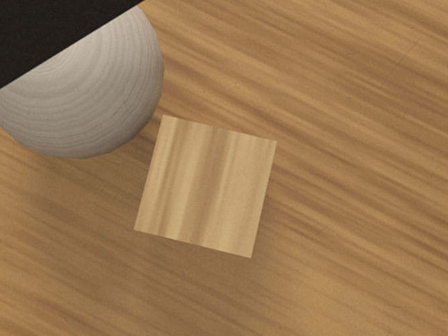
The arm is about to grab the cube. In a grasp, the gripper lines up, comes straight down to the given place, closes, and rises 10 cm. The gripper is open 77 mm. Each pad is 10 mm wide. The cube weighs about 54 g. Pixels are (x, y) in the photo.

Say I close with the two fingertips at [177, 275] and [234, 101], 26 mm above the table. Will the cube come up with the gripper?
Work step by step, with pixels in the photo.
Way in: clear.
The fingers overlap it by 19 mm from their tips.
Width at the pads: 45 mm
Once gripped, the pads press on it about 5° from head-on.
Weight: about 54 g
Center of mass: [207, 187], 0 mm horizontally from the middle of where it's gripped
The pads can hold that.
Answer: Yes.
